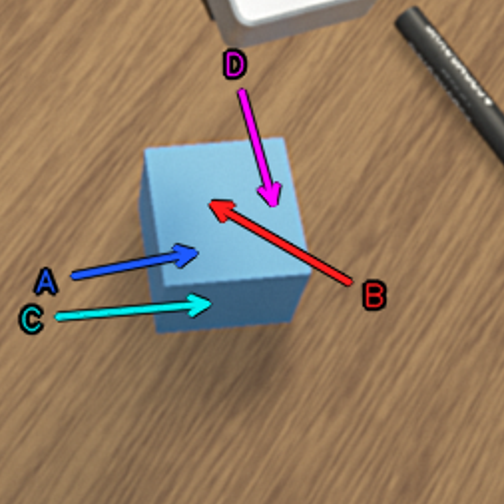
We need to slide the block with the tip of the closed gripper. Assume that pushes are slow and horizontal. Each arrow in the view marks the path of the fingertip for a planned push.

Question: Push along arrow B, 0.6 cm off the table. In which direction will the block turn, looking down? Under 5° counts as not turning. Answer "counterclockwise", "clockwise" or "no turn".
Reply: counterclockwise
